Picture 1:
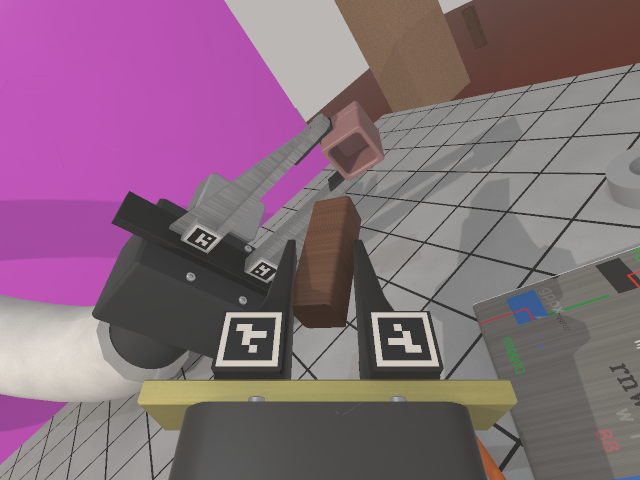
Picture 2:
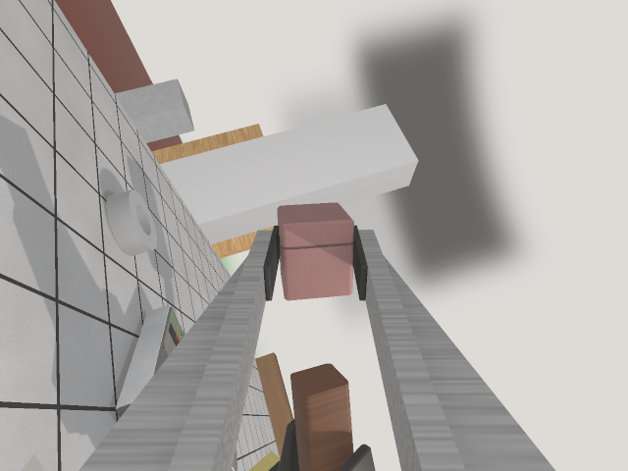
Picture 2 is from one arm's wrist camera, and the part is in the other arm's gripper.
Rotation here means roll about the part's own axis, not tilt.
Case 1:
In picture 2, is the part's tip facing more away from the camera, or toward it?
toward
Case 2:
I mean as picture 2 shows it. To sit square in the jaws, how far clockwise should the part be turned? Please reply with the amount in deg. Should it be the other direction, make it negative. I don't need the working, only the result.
-24.6
